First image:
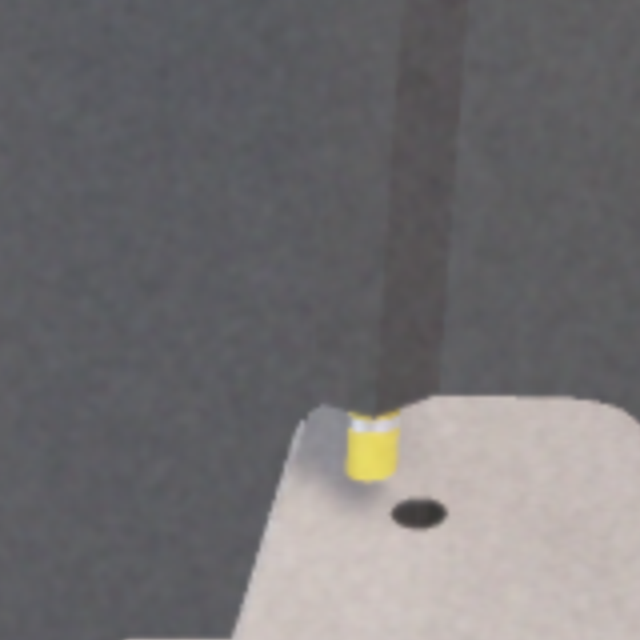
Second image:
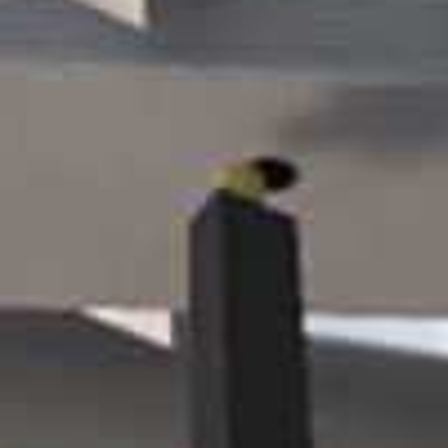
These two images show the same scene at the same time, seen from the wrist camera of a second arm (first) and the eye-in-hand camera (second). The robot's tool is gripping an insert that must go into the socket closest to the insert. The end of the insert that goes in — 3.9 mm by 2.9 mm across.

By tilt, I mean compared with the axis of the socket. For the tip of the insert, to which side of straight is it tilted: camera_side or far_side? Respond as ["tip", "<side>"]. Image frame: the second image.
["tip", "camera_side"]
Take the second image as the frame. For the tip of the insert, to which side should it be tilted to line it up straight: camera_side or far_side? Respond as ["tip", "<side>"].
["tip", "far_side"]
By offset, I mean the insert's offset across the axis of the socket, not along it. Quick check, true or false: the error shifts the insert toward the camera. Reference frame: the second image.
True
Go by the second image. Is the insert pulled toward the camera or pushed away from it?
pulled
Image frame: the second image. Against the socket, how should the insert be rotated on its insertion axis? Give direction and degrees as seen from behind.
Anticlockwise 32°
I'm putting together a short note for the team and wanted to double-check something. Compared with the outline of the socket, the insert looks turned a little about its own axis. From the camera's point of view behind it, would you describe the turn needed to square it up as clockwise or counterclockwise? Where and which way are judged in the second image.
Counterclockwise
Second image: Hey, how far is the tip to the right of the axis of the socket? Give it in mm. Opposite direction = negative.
-2.3
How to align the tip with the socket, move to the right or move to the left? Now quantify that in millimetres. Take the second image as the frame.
2.3 mm right
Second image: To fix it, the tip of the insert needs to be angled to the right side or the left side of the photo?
It needs to be angled to the right side.
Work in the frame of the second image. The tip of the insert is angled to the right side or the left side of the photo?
It is angled to the left side.
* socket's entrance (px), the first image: (419,513)
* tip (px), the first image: (371,471)
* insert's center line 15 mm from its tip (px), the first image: (386,244)
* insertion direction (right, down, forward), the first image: [-0.02, 0.97, 0.26]
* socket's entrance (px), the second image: (270,175)
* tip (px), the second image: (240,176)
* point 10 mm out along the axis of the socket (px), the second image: (264,258)
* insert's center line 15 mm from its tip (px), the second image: (246,317)
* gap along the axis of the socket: 3.9 mm
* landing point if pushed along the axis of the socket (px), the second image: (243,145)
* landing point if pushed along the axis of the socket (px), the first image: (371,527)
